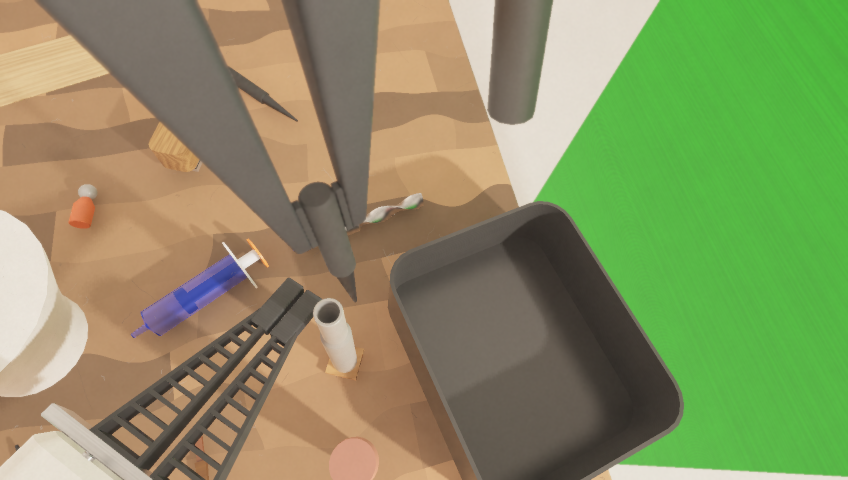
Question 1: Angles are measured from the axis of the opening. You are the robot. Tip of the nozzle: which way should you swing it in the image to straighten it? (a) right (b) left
b
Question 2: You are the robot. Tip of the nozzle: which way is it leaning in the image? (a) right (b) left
a
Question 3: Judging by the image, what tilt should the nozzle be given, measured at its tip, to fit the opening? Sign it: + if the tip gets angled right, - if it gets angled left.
-4°
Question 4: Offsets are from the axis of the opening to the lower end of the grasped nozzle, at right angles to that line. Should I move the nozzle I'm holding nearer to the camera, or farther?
I should move it nearer.
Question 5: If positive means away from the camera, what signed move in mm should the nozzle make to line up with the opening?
-2 mm
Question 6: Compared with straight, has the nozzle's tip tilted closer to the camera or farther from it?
Closer to the camera.
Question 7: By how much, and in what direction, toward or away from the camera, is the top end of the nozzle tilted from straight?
6° away from the camera
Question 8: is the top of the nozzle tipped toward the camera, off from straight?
no
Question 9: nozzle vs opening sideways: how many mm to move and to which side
13 mm, left
